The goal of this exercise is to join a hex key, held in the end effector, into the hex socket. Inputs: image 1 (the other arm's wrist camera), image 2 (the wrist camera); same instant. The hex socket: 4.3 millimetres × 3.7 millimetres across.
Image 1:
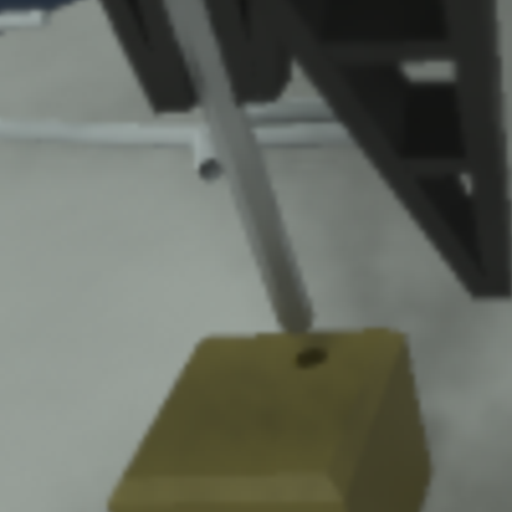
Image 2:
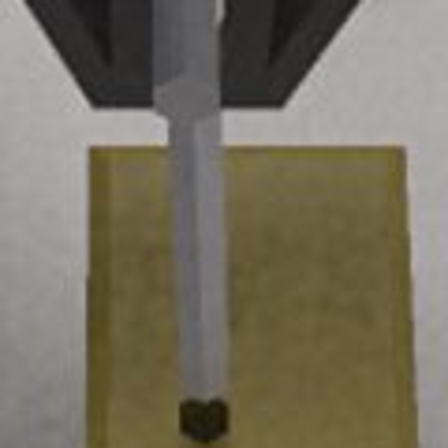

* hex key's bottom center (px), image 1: (297, 323)
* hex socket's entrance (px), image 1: (309, 358)
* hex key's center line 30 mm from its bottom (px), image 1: (222, 104)
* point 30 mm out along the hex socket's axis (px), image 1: (250, 95)
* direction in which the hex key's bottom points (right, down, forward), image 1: [0.09, 0.62, 0.78]
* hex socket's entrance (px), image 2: (204, 418)
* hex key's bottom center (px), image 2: (205, 382)
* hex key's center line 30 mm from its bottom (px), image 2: (193, 90)
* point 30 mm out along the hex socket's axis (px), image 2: (215, 272)
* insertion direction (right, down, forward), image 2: [0.00, 0.36, 0.93]
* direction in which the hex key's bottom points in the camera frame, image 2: [0.04, 0.64, 0.77]
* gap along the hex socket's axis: 4.9 mm
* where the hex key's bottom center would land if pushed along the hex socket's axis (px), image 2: (203, 403)
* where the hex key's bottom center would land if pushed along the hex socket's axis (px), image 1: (307, 364)
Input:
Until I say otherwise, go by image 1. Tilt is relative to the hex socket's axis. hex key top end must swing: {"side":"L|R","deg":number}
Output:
{"side":"R","deg":4}
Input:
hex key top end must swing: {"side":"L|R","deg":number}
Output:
{"side":"R","deg":4}
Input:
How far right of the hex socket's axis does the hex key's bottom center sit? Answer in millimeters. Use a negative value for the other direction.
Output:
-0.4
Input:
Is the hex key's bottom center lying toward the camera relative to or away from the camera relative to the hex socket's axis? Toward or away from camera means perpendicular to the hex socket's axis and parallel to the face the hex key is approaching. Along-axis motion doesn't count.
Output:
toward
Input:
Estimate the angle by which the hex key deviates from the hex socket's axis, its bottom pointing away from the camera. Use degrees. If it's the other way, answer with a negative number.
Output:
18
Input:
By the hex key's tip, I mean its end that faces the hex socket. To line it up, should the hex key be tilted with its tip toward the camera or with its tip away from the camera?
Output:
Tilt it 18° with its tip toward the camera.
